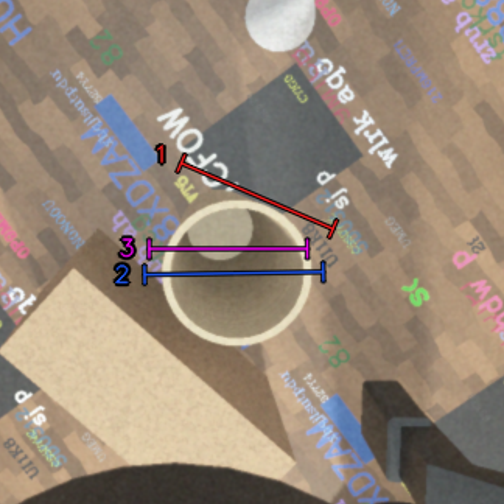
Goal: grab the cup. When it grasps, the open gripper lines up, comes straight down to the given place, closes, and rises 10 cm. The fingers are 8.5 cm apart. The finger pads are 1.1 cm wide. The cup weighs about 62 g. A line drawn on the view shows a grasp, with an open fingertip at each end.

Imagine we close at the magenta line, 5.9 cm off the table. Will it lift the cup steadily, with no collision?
Yes.
